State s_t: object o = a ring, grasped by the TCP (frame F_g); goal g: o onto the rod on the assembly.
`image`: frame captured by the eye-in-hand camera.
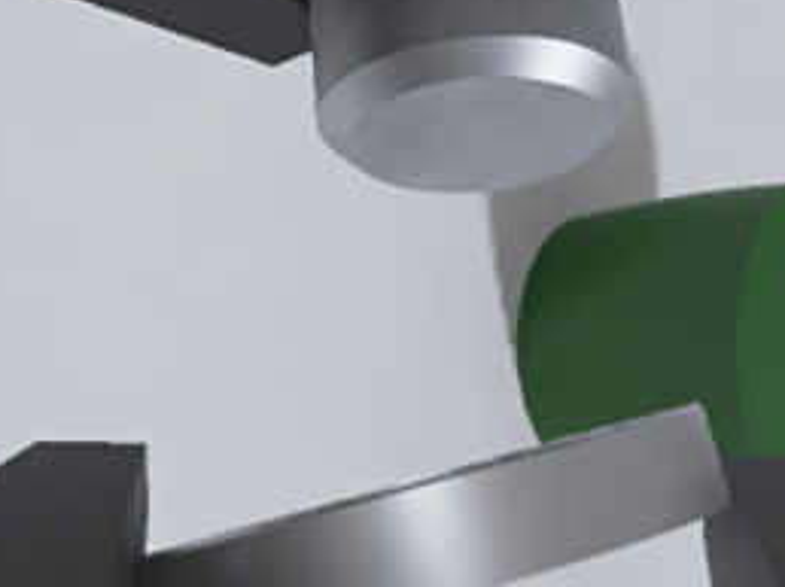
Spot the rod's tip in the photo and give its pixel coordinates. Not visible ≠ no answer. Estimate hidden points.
(477, 138)

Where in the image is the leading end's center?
(417, 479)

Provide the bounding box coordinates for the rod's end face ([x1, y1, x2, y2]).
[345, 76, 609, 192]

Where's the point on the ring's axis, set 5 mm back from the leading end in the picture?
(438, 561)

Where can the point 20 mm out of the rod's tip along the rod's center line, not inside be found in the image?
(508, 416)

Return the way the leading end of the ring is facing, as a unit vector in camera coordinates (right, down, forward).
[-0.25, -0.91, 0.32]

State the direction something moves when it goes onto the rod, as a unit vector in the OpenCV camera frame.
[-0.06, -0.82, 0.56]

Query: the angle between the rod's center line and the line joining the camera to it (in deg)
65 degrees

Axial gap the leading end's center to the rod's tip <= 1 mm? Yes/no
No

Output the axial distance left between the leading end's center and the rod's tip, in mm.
24.4 mm

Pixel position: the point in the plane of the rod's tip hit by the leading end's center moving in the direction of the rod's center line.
(389, 128)

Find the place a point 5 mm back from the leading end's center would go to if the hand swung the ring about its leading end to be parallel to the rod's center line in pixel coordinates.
(423, 562)

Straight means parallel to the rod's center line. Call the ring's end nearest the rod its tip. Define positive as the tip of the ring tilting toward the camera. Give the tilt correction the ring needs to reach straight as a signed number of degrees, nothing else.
-16

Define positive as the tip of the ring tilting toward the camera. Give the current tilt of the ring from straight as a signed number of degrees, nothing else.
16

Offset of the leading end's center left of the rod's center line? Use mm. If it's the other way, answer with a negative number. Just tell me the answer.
6.2

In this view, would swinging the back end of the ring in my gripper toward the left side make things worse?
No

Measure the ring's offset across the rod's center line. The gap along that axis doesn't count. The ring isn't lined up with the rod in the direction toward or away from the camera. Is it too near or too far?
Too near

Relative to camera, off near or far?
Near

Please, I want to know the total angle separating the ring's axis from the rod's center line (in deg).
19 degrees
